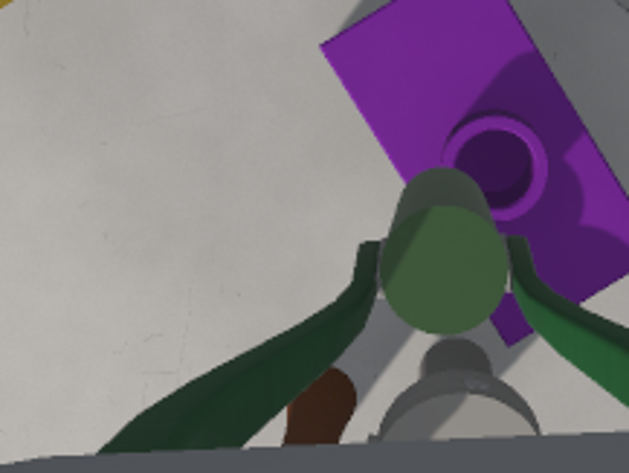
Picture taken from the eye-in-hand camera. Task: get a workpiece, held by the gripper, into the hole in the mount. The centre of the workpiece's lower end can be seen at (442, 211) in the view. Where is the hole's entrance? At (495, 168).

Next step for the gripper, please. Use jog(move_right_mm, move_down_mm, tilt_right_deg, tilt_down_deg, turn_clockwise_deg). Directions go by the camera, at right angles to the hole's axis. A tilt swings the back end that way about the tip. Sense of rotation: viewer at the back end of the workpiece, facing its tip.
jog(13.0, -2.9, 0, 6, 0)
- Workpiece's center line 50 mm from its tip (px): (443, 255)
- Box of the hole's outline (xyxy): [456, 129, 535, 207]
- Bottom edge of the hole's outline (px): (495, 208)
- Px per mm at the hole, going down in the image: 4.2
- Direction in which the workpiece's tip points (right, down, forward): [-0.03, 0.05, 1.00]
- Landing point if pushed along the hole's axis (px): (441, 181)
